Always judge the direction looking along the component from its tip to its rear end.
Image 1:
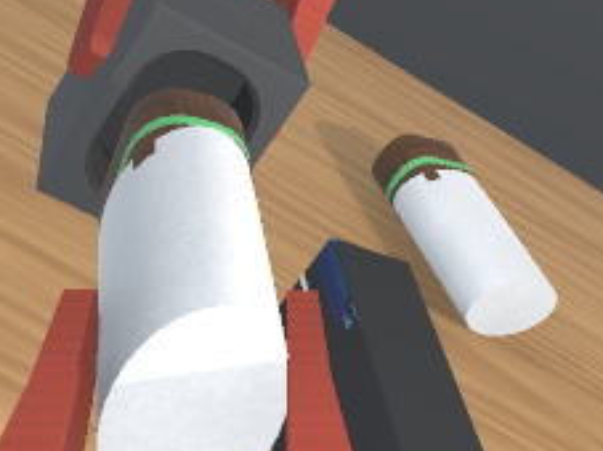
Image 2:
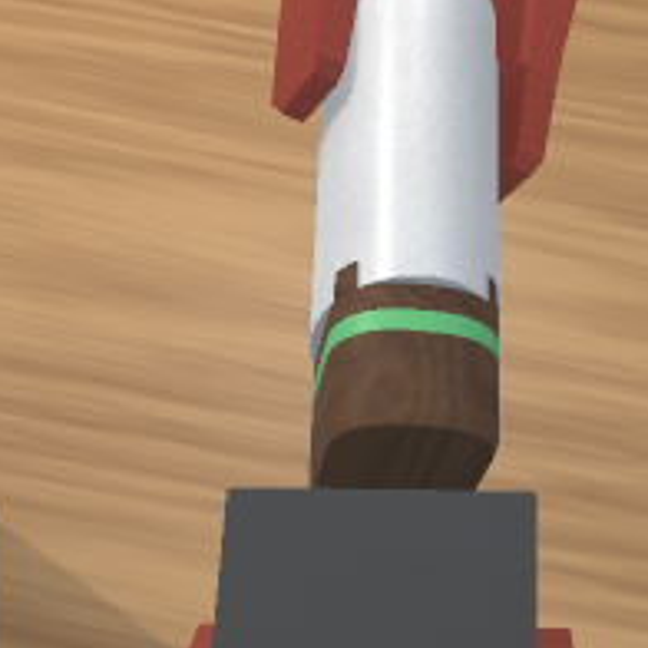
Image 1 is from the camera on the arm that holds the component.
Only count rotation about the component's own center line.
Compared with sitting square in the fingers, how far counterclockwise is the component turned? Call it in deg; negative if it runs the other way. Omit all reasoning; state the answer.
+20
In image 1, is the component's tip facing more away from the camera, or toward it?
away
